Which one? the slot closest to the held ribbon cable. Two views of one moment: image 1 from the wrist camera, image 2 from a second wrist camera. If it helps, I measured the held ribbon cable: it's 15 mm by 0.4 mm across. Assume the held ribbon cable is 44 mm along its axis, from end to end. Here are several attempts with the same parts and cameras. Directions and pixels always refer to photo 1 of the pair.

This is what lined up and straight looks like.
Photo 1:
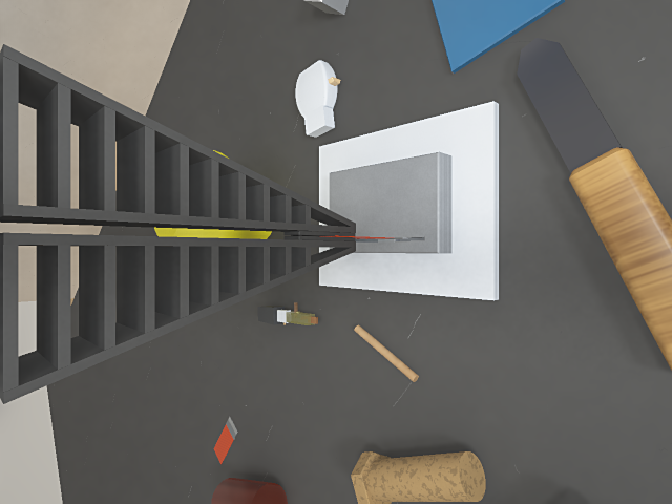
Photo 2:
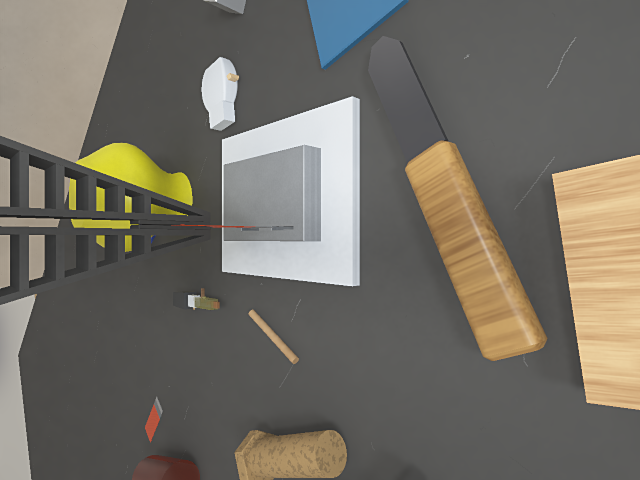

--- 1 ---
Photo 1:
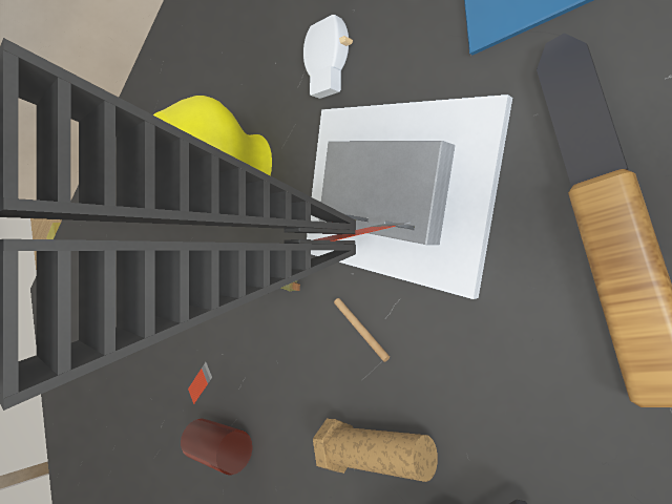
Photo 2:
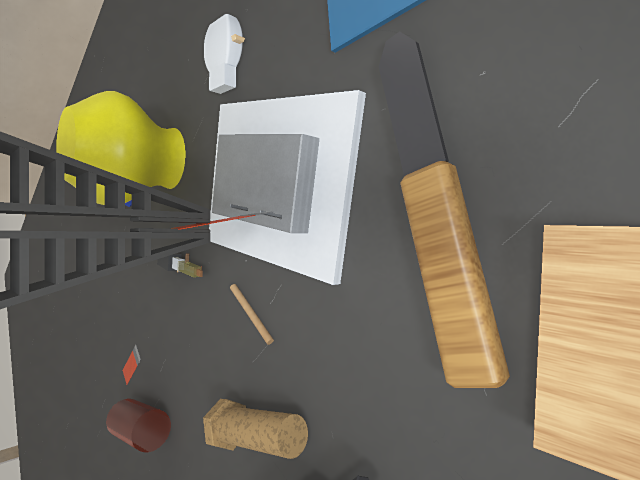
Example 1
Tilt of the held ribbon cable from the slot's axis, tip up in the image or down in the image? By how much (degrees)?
11 degrees up

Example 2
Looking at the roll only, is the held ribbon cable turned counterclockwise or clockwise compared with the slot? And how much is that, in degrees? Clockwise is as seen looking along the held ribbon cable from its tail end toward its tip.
10 degrees counterclockwise

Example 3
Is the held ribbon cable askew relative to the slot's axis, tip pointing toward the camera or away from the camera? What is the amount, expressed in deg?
3 degrees toward

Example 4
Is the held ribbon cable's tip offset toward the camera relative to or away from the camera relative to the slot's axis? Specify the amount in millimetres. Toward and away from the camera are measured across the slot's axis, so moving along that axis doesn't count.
3 mm toward

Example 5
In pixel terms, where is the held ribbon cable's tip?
(396, 223)

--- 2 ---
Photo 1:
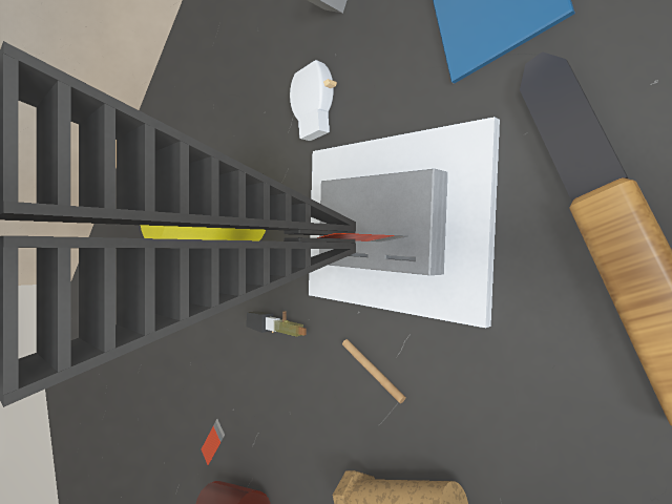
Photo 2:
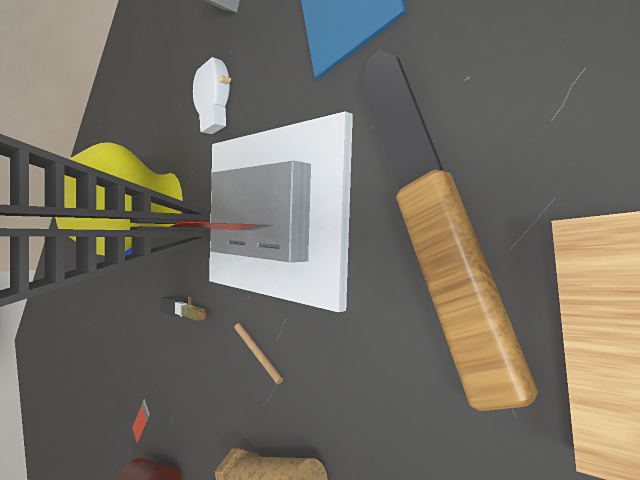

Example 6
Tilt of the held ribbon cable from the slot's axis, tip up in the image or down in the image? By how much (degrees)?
0 degrees

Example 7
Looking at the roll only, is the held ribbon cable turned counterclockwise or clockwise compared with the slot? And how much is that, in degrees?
10 degrees counterclockwise

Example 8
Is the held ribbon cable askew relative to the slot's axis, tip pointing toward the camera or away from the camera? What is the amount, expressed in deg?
0 degrees

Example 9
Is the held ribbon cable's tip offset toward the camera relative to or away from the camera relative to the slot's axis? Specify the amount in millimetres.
2 mm away

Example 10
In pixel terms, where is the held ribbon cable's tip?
(394, 238)

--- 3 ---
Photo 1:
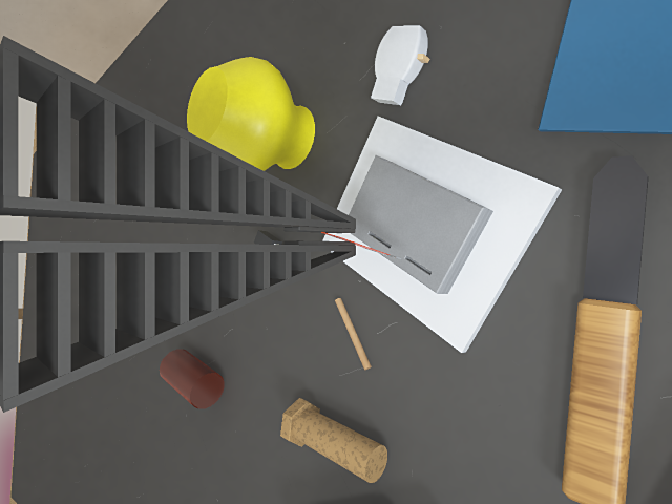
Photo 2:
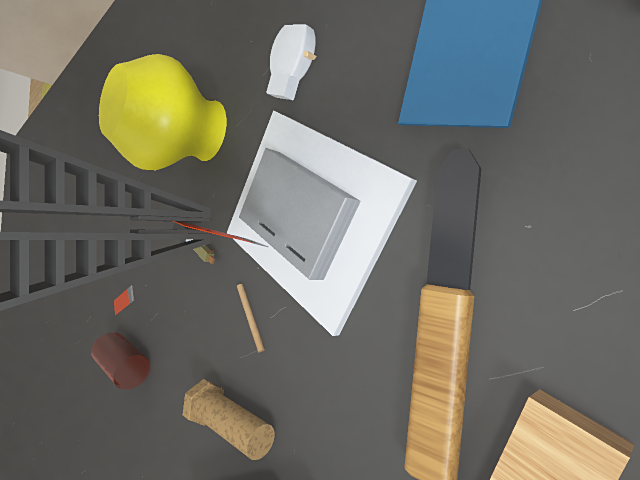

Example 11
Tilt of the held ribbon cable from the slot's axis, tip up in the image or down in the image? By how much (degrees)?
7 degrees down

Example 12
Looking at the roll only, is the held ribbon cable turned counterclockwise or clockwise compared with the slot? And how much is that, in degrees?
15 degrees counterclockwise

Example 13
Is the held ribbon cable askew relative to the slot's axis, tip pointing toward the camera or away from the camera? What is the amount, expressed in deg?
3 degrees away

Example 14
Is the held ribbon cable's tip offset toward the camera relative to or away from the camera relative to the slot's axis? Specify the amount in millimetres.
2 mm away

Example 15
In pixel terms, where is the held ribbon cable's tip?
(388, 255)

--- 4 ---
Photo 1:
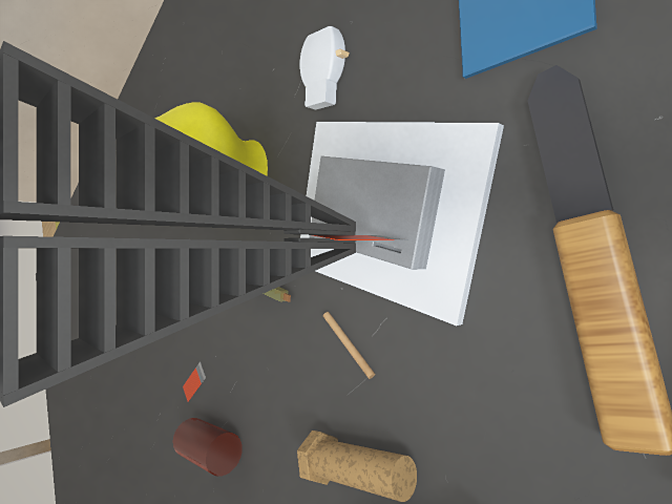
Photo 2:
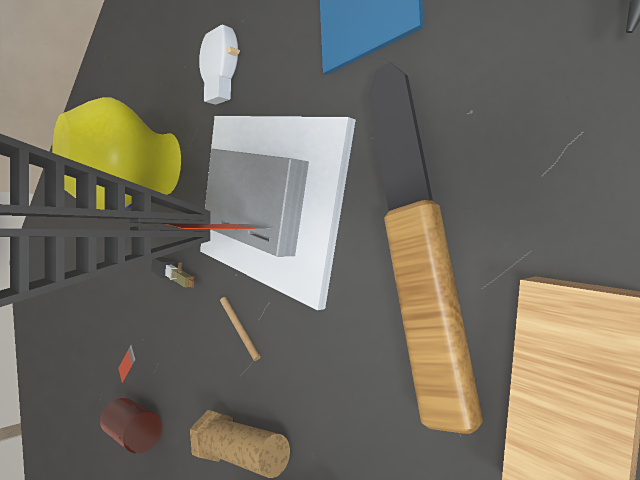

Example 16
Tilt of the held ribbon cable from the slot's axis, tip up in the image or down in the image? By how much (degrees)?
1 degree up

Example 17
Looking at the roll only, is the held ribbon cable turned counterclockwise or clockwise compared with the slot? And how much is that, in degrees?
4 degrees counterclockwise

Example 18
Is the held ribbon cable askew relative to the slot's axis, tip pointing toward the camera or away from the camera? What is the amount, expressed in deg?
0 degrees

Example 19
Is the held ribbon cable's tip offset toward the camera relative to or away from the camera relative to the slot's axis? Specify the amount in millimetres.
5 mm toward

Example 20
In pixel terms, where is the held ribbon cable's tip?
(394, 237)

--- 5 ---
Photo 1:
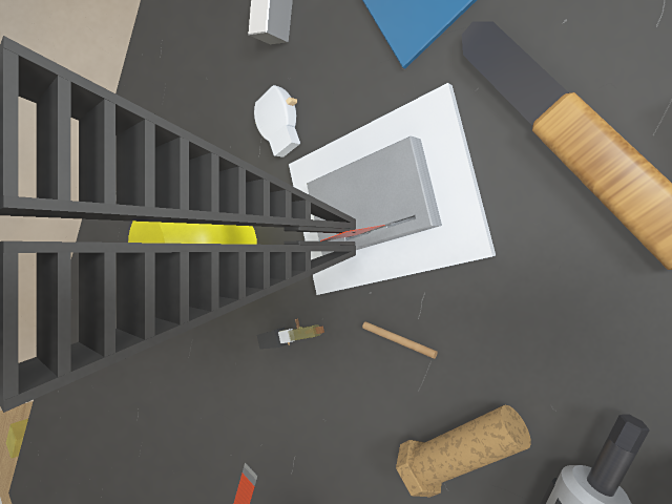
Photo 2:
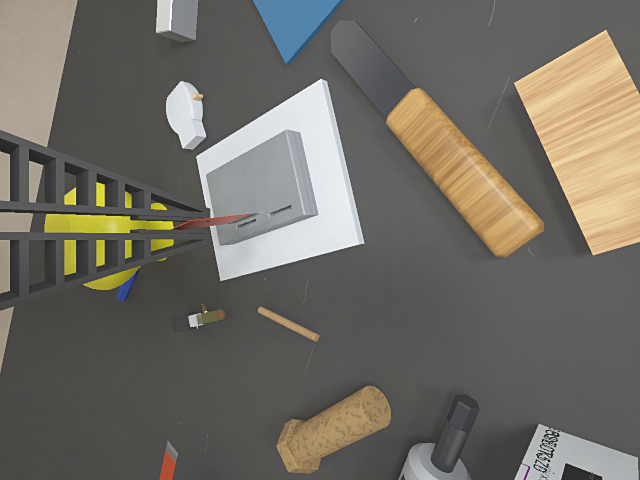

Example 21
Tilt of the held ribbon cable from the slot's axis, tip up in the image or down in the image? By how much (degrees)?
3 degrees up

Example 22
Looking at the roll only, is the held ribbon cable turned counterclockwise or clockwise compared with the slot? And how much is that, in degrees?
2 degrees counterclockwise

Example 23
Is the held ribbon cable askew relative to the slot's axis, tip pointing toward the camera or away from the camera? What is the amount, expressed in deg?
7 degrees away

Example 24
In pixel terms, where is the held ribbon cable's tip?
(380, 228)
